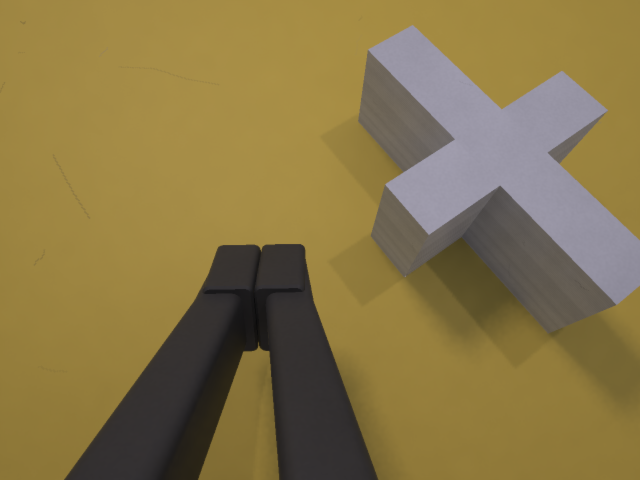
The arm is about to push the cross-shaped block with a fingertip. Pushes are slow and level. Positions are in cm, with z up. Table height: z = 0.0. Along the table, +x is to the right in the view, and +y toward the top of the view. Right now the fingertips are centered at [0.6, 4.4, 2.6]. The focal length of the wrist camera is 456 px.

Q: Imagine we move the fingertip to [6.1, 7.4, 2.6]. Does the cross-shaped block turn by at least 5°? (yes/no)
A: no

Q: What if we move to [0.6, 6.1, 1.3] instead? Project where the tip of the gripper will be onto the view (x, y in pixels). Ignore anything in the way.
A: [271, 230]

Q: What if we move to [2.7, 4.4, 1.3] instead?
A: [346, 290]
